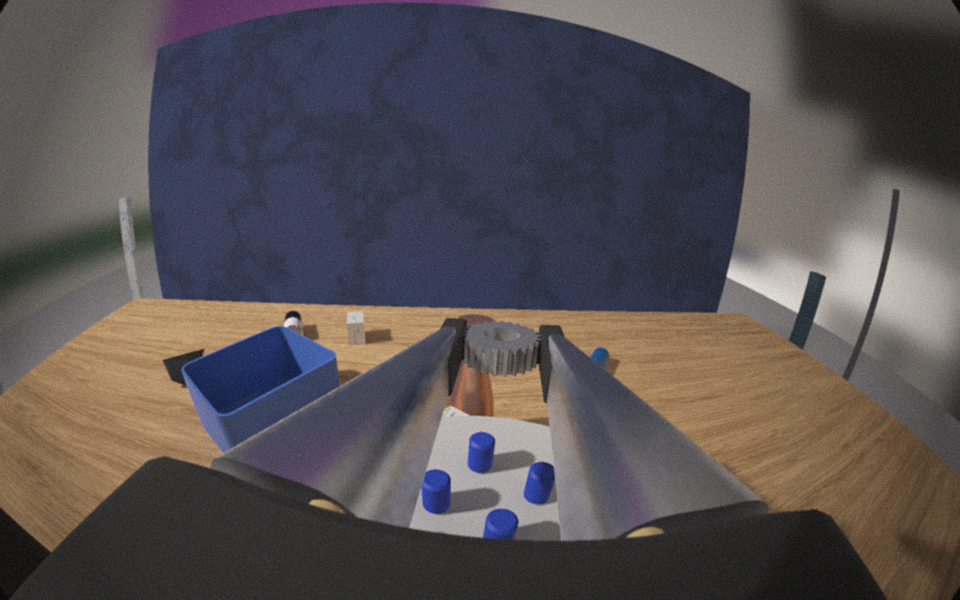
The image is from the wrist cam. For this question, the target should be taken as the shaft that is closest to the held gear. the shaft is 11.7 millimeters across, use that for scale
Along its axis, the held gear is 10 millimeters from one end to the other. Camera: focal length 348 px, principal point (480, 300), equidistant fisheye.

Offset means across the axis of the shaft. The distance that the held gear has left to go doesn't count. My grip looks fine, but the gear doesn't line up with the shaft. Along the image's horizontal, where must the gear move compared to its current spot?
To the left of it.
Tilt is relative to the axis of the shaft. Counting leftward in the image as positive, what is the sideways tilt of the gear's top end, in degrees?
2°
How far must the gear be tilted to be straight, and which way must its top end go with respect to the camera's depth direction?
4 degrees, top end toward the camera
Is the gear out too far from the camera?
No
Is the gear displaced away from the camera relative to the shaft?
No
